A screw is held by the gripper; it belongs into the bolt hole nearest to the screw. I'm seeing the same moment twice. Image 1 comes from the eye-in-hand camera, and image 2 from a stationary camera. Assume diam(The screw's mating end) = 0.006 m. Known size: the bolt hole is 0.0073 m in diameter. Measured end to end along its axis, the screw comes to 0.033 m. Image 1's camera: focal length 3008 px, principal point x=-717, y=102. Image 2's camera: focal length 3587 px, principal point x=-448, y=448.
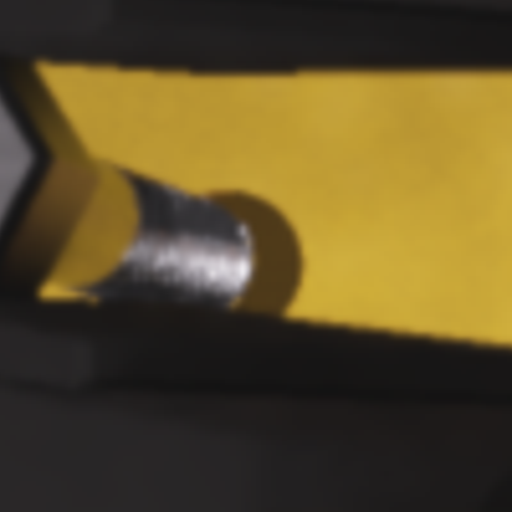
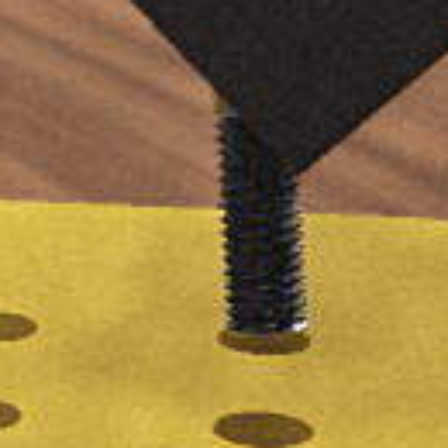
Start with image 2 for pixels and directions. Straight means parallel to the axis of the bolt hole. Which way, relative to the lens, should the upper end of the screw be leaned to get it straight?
Toward the lens

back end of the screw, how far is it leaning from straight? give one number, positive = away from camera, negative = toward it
+7°

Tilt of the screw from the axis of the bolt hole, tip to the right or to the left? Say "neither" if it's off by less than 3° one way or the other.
right

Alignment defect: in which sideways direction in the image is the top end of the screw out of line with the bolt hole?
Left

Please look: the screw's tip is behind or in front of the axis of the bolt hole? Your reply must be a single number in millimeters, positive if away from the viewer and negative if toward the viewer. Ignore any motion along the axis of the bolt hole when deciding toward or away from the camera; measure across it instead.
0.2

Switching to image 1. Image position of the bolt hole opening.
x=226, y=263

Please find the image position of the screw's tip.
x=192, y=261

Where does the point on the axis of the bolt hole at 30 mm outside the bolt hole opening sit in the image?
x=78, y=269

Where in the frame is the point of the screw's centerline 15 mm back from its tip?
x=78, y=221

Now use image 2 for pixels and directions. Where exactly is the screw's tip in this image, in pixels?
x=267, y=329

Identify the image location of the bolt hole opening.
x=262, y=429

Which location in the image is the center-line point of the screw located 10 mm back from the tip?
x=259, y=191

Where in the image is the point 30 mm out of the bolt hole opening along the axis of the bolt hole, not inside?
x=287, y=25

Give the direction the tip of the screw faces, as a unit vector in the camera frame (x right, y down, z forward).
[0.10, 0.97, 0.23]

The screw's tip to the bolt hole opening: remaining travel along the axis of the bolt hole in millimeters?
7.6 mm

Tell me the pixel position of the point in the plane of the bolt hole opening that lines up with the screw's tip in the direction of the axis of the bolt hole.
x=261, y=428

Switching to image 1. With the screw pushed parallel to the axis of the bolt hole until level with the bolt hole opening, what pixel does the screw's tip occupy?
x=224, y=259

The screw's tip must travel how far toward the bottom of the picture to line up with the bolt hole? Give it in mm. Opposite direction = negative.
0.2

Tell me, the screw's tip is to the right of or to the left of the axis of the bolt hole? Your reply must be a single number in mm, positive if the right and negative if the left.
-0.1

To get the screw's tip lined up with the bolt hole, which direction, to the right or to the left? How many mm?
right, 0.1 mm

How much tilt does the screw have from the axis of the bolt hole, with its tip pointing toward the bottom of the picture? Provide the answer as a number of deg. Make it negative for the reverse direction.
7

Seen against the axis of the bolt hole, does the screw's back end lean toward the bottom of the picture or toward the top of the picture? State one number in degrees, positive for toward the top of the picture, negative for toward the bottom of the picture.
7

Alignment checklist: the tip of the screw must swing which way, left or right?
left

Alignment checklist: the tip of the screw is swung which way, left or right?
right
